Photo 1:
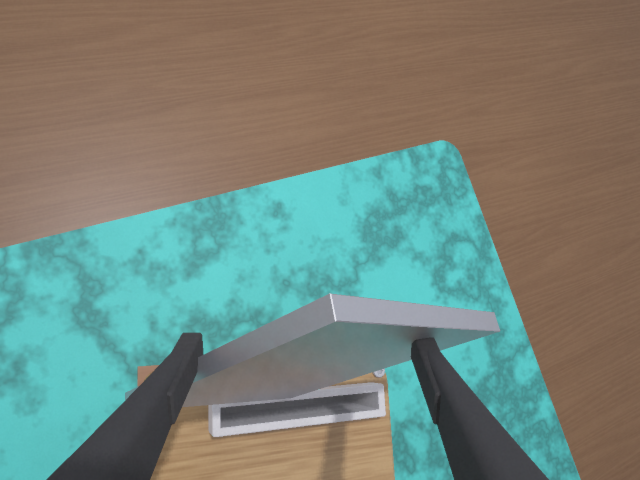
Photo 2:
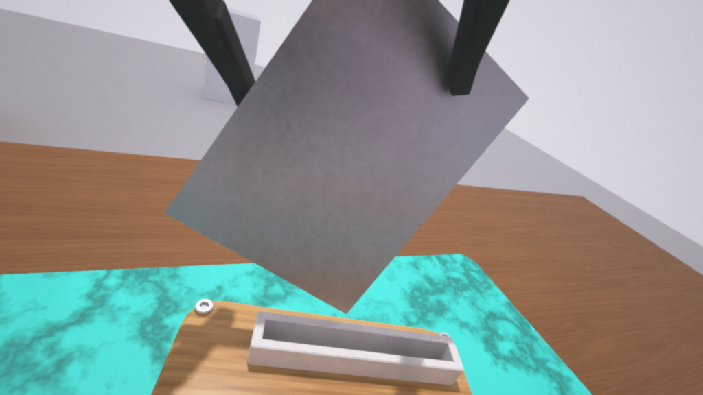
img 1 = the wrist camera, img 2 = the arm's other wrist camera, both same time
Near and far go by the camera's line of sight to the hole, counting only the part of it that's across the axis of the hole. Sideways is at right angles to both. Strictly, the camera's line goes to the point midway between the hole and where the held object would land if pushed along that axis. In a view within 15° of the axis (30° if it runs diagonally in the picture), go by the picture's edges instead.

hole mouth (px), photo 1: (304, 408)
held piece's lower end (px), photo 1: (217, 396)
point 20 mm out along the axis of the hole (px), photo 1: (322, 414)
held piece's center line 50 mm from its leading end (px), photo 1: (311, 360)
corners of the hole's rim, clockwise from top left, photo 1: (220, 407), (378, 391), (379, 409), (220, 428)
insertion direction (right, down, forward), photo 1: [-0.36, 0.19, 0.91]
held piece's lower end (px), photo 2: (265, 264)
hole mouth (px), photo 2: (363, 340)
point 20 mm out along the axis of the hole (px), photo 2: (382, 302)
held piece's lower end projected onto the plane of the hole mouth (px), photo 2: (256, 301)
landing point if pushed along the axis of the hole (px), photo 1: (209, 391)
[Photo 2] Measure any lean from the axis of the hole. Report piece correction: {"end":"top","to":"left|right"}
{"end":"top","to":"left"}
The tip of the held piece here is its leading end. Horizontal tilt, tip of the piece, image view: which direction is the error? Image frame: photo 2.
Left
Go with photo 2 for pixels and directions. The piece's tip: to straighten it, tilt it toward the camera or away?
Away, by 20°.
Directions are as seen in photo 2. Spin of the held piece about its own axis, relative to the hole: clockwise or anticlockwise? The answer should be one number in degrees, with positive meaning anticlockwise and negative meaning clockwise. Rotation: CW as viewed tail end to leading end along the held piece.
-1
